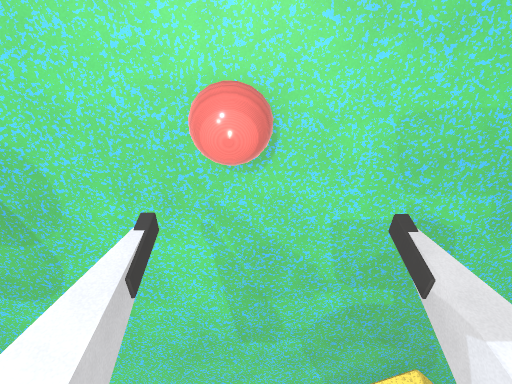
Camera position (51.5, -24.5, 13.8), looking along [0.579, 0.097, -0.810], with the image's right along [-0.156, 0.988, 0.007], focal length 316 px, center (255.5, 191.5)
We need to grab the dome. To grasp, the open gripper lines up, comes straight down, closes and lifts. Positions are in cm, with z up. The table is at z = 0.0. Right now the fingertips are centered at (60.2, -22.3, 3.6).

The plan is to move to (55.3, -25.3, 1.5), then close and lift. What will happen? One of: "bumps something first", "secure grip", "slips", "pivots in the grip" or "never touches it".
never touches it

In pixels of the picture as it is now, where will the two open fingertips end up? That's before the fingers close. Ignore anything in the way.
(86, 77) and (347, 80)

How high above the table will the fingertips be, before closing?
1.5 cm

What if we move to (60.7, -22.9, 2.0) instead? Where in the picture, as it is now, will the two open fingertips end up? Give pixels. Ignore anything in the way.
(151, 204) and (361, 206)

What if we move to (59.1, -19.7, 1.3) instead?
(224, 178) and (434, 179)

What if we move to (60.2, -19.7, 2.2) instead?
(220, 208) and (431, 209)
